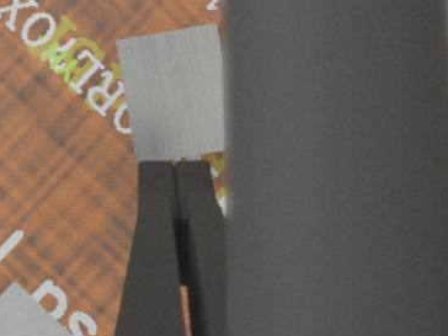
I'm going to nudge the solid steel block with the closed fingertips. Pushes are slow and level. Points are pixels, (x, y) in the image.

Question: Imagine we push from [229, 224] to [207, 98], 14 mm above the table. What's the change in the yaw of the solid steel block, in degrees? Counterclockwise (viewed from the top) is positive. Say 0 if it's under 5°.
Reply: 17

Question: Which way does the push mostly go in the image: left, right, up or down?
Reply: up
